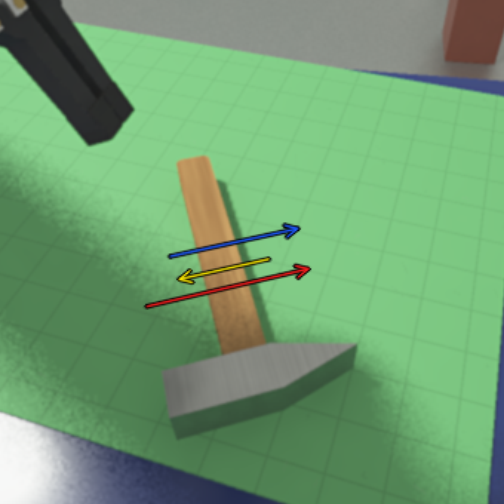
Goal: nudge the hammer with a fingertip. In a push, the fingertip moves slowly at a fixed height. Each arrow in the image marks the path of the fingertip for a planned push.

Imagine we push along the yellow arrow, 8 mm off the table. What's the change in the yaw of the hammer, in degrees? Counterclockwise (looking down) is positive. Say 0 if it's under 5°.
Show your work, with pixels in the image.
The push goes from (268, 259) to (179, 279).
In the image, it goes mostly left.
The center of mass is at (243, 369). Projected to the push's height, it's at (243, 374).
The push's line passes above the center of mass.
Pushing left, above the center of mass, turns it counterclockwise.
Answer: 34
